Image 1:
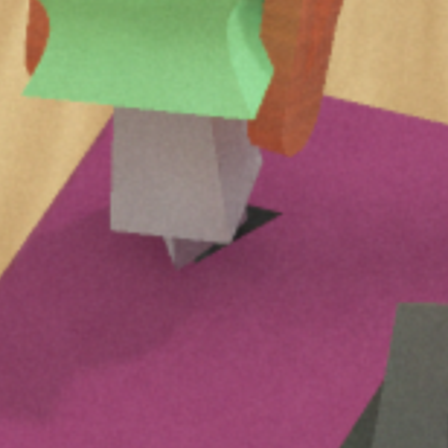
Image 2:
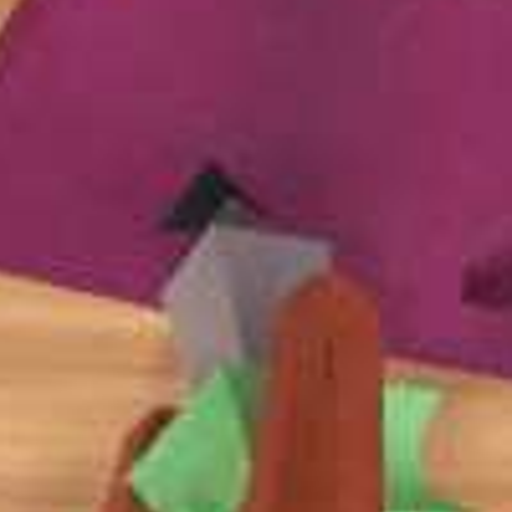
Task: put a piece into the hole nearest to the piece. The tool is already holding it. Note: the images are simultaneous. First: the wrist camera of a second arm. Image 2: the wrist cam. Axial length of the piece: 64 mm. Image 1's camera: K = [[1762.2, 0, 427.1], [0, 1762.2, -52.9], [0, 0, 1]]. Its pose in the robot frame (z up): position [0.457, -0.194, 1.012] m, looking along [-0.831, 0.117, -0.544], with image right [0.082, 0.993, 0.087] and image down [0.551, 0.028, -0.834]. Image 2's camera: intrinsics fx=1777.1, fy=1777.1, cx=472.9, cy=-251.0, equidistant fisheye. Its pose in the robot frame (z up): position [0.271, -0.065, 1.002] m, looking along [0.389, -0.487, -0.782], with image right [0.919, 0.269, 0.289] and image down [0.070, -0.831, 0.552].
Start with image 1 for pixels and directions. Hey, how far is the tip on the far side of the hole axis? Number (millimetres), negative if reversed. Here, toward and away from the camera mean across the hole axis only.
-2.9

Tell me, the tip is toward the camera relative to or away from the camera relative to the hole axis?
Toward

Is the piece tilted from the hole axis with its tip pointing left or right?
Right

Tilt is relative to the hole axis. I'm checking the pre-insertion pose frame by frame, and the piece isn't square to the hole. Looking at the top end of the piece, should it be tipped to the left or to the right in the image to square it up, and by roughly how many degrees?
To the right, about 5°

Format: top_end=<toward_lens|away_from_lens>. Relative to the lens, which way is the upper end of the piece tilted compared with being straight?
top_end=away_from_lens
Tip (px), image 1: x=192, y=234
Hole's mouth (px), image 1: x=218, y=220
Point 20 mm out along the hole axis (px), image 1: x=223, y=69
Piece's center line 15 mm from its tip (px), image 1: x=180, y=120
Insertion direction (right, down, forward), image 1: [-0.09, 0.83, 0.54]
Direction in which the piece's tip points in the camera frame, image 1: [0.01, 0.85, 0.53]
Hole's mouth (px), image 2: x=211, y=204
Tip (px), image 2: x=235, y=226
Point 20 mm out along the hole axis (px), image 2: x=252, y=362
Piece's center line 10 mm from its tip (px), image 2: x=251, y=308
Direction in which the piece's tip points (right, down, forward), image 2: [-0.24, -0.62, 0.74]
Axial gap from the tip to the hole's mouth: 0.6 mm
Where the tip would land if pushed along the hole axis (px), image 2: x=234, y=222
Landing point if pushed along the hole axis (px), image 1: x=192, y=239
